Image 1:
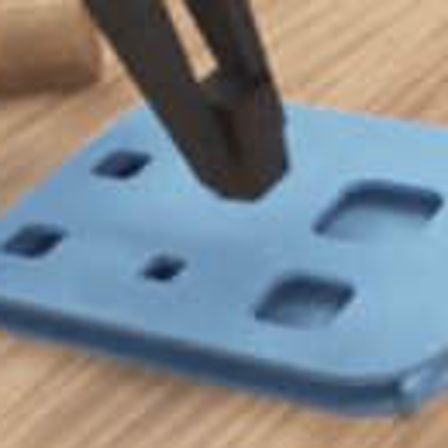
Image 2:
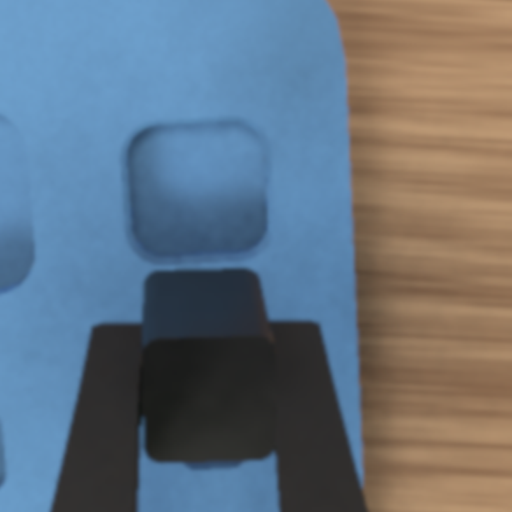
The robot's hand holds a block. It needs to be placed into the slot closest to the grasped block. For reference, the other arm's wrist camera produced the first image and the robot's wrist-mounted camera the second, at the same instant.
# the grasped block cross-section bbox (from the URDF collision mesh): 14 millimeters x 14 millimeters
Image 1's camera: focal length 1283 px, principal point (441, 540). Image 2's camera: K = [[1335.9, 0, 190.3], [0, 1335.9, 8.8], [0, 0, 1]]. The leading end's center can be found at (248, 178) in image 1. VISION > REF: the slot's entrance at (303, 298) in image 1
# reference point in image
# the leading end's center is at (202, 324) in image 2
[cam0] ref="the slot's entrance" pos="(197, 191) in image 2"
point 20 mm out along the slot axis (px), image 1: (289, 218)

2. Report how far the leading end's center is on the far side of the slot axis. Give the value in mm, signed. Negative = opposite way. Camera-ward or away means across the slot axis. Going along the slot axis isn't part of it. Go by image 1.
4.7
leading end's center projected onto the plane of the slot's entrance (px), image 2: (201, 246)

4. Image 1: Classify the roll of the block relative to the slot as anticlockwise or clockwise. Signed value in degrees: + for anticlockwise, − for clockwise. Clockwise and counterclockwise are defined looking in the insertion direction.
-2.5
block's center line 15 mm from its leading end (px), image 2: (207, 378)
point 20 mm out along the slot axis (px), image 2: (198, 238)
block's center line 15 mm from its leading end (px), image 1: (234, 110)
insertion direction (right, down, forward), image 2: [0.00, -0.16, 0.99]
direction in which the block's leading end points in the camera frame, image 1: [0.09, 0.68, 0.73]
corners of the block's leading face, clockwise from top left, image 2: (142, 269), (260, 267), (261, 378), (145, 381)
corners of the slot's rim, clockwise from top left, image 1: (286, 267), (362, 282), (321, 332), (243, 315)
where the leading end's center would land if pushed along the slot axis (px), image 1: (271, 292)
